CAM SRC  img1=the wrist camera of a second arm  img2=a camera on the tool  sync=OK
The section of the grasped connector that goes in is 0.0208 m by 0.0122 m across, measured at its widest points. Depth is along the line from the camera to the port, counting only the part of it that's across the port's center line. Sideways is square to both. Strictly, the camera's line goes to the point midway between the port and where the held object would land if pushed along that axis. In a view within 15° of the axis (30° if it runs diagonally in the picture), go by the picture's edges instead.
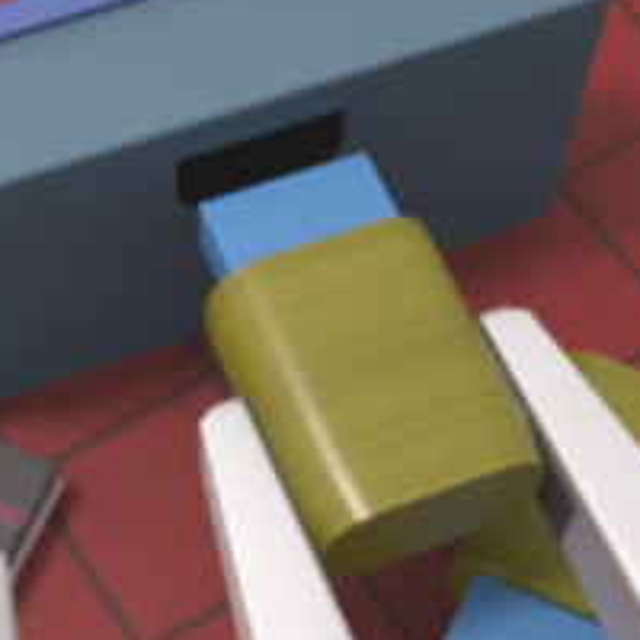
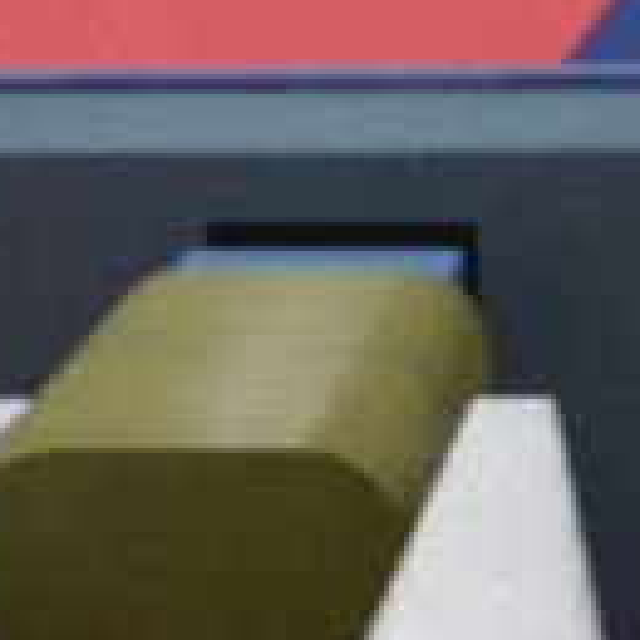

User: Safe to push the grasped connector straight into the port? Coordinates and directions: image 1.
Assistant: Yes. It's lined up and straight, so slide it straight in.
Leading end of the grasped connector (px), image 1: [280, 207]
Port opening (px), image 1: [260, 166]
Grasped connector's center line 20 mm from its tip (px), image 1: [346, 342]
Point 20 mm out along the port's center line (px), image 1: [325, 298]
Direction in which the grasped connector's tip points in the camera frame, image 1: [-0.36, -0.82, 0.44]
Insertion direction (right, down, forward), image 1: [-0.37, -0.82, 0.44]
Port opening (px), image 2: [345, 299]
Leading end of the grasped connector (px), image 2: [330, 325]
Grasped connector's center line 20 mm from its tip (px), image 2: [274, 420]
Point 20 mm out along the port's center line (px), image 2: [294, 387]
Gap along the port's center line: 6.3 mm
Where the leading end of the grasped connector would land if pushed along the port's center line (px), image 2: [345, 299]
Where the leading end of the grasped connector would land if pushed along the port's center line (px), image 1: [260, 166]
